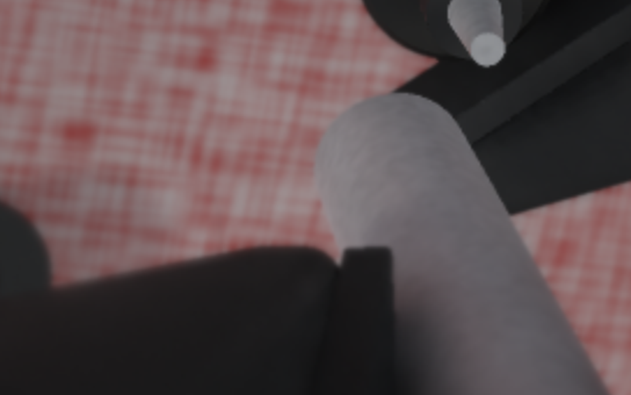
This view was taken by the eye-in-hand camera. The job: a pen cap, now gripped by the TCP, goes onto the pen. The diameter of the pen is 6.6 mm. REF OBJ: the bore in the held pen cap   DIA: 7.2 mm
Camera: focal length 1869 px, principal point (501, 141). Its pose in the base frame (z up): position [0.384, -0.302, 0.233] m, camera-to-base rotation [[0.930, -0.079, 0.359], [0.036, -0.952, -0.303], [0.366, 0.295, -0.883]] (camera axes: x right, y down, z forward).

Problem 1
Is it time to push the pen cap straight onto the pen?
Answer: Not yet. Tilt the pen cap's tail end 6° left and 4° to the near side, pivoting on its leading end. Move the pen cap 7 mm right and 5 mm to the near side. Then guide it straight on.
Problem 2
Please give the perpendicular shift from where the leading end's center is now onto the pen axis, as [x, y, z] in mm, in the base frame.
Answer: [5.4, 6.3, 1.7]
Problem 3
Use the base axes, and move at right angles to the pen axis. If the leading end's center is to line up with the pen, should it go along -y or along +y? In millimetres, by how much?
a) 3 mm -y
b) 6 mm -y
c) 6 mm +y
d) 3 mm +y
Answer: c
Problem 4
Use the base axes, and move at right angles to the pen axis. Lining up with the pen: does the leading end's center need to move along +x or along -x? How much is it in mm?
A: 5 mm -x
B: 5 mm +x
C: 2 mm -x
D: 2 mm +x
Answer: B
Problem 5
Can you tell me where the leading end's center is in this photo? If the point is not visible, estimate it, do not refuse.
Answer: (390, 163)
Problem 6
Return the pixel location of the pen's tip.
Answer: (487, 49)
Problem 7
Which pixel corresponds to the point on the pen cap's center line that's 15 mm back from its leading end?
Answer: (445, 282)
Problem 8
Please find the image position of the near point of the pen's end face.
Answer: (483, 33)
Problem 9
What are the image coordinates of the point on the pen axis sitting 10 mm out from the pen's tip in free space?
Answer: (508, 107)
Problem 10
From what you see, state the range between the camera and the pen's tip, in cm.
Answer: 10.8 cm
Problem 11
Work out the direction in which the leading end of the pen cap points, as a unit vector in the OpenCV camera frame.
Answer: [-0.24, -0.39, 0.89]
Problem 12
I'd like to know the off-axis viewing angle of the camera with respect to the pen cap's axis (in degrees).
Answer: 26
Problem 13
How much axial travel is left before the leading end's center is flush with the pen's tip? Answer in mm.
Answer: 2 mm
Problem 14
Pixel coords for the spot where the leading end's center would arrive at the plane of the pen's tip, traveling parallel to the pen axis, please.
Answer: (388, 151)
